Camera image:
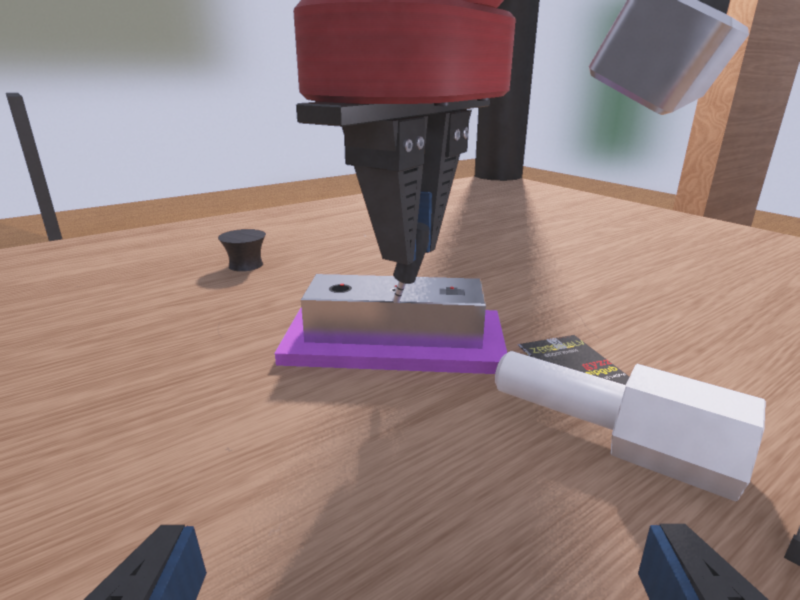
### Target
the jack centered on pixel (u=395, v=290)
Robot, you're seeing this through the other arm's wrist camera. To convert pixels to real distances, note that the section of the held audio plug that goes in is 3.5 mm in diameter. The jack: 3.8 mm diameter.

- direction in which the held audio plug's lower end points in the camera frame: [-0.28, 0.78, 0.56]
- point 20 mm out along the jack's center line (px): (395, 251)
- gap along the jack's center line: 0.6 mm

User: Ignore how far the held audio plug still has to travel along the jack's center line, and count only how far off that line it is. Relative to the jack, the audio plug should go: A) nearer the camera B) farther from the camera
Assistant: B

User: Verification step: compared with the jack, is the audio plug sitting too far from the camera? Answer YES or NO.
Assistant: NO

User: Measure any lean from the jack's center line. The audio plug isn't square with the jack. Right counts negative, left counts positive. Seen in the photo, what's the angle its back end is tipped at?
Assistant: -16°
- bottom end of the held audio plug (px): (395, 301)
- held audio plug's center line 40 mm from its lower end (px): (421, 226)
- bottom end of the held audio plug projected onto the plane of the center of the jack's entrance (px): (395, 302)

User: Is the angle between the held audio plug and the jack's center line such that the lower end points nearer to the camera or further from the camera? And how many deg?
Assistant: further, 12 degrees
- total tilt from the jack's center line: 19 degrees
